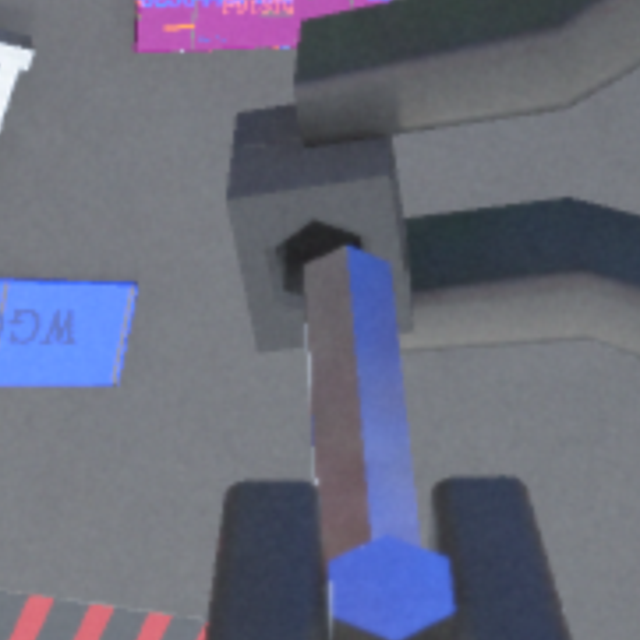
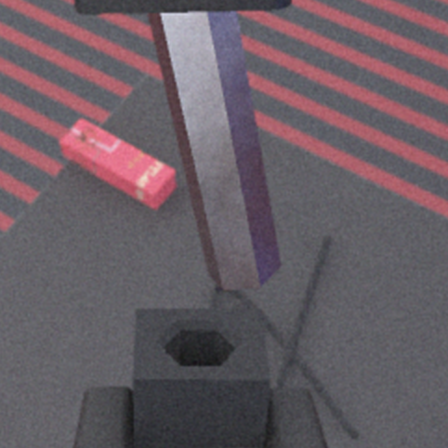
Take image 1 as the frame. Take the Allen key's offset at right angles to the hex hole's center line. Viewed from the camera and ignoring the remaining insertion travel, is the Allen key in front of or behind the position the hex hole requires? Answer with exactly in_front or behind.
in_front
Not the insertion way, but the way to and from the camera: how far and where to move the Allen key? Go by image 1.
6.1 mm farther from the camera
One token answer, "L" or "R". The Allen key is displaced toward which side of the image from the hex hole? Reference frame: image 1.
R
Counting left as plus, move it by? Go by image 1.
2.6 mm
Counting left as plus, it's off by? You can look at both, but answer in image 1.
-2.6 mm
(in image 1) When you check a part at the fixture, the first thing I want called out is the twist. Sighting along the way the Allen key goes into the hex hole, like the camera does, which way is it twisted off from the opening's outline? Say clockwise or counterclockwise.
clockwise
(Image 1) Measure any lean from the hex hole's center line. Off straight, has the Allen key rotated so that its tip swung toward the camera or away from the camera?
Toward the camera
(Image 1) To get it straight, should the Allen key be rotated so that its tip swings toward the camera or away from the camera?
Away from the camera
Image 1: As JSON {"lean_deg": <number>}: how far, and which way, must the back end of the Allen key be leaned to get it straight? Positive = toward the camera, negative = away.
{"lean_deg": 13}
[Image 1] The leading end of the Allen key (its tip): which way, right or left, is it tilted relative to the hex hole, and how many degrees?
Left, 3°
